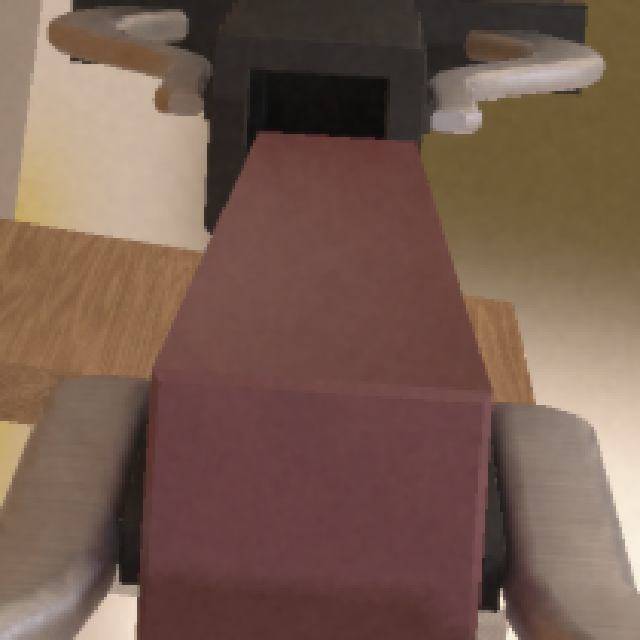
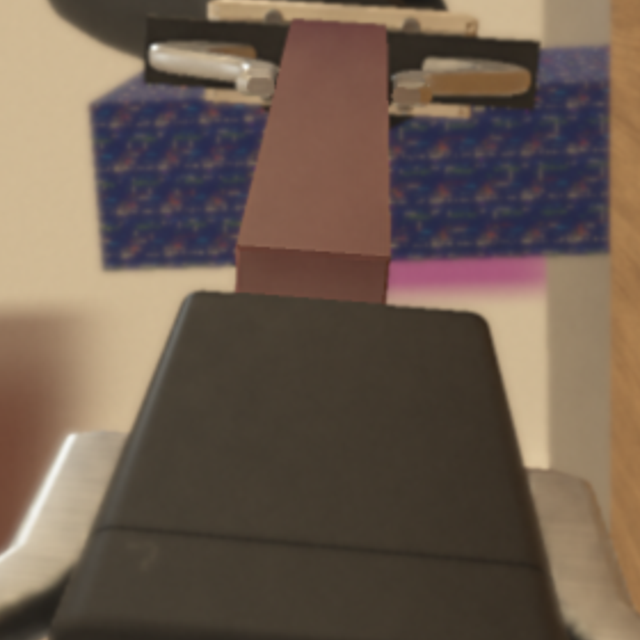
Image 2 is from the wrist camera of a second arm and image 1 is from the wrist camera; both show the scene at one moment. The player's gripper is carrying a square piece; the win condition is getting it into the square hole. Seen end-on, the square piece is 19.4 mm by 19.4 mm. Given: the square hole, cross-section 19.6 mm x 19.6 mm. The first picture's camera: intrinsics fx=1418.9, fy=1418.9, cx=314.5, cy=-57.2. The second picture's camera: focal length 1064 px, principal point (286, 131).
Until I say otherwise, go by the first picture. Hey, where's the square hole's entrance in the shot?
(314, 142)

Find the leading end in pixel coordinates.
(332, 214)

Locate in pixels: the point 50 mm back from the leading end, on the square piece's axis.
(325, 326)

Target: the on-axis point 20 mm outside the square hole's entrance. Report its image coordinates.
(309, 186)

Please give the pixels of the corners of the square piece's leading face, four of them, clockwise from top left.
(263, 135), (410, 145), (401, 292), (254, 282)

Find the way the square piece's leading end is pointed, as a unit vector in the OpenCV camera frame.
[0.02, -0.01, 1.00]

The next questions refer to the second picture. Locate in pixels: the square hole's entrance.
(326, 436)

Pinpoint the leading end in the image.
(309, 318)

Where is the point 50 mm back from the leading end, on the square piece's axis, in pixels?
(326, 155)

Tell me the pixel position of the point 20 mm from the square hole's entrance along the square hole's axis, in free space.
(332, 345)

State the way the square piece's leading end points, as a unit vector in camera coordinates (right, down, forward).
[-0.08, 0.40, -0.91]

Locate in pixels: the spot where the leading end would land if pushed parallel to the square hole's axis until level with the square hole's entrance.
(294, 439)

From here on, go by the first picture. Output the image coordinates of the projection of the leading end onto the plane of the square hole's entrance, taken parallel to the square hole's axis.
(336, 148)

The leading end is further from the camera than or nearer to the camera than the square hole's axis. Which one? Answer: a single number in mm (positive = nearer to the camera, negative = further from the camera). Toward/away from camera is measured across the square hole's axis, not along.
-1

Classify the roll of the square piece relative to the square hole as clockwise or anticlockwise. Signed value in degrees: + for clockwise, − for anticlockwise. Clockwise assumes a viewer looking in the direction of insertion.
0

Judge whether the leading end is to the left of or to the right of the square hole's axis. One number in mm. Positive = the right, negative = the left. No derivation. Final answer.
3

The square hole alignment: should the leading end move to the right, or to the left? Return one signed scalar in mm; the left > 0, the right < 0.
3

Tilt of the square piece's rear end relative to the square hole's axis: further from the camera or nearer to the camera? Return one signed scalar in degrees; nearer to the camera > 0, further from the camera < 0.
8
